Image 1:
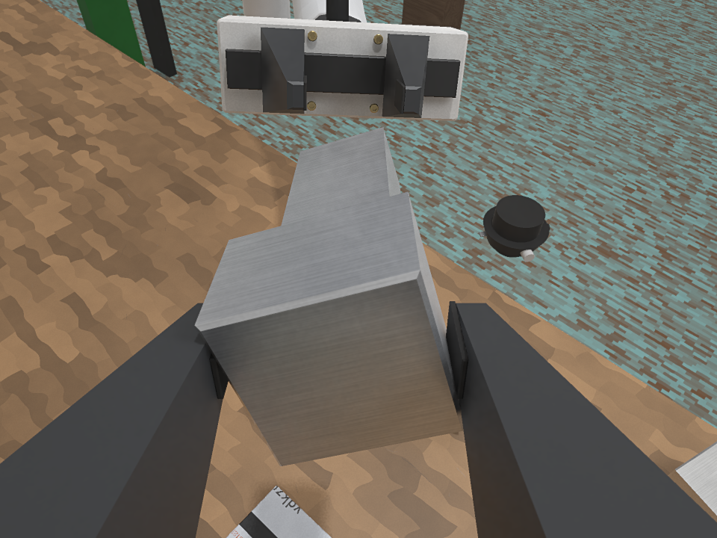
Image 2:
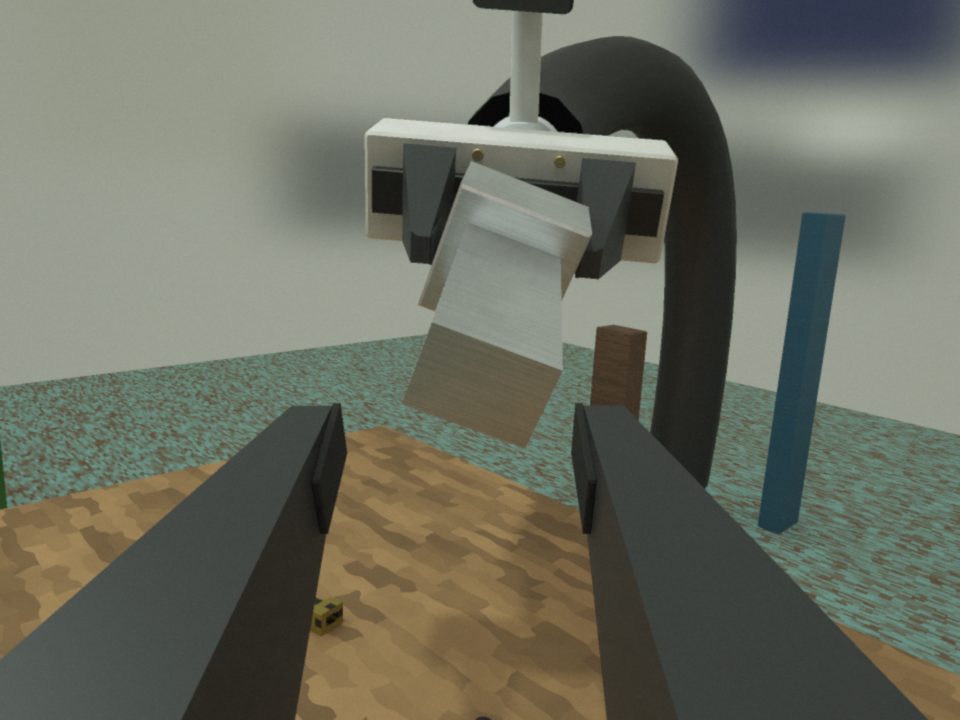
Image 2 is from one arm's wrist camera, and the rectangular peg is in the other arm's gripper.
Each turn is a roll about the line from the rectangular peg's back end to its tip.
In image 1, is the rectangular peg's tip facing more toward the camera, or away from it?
Away
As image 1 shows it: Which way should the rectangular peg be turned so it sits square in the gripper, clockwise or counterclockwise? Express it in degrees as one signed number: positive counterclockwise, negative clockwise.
-16.7
